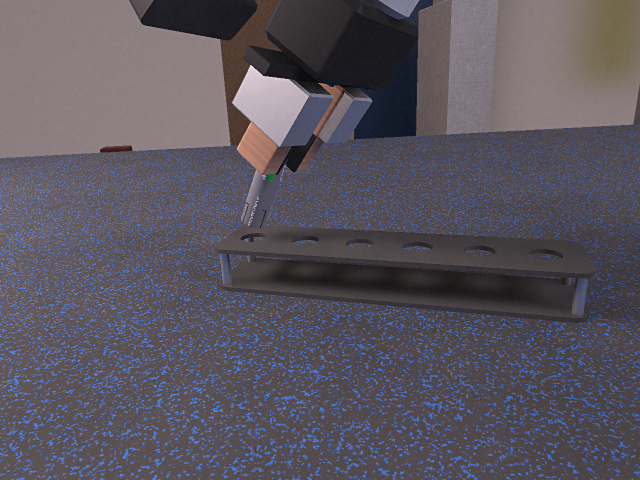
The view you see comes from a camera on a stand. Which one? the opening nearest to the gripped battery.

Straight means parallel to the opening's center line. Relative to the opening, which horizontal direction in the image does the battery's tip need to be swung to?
Right
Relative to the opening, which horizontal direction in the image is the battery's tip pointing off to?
Left
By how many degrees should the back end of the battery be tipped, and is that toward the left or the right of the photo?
21°, toward the left.
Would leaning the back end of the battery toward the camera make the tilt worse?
Yes
